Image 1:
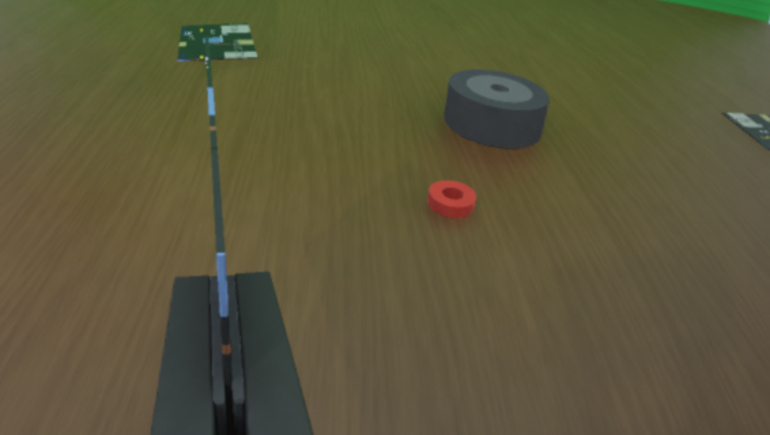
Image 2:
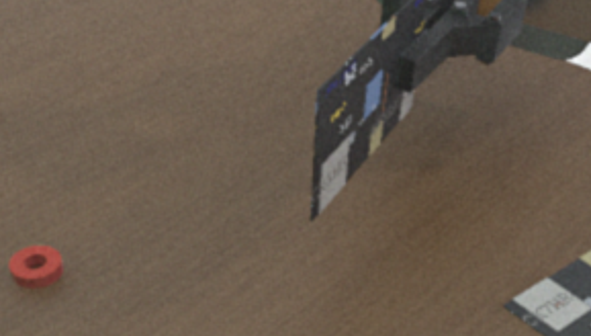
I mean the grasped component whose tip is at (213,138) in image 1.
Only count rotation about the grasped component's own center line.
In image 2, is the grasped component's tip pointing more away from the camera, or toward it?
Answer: Toward
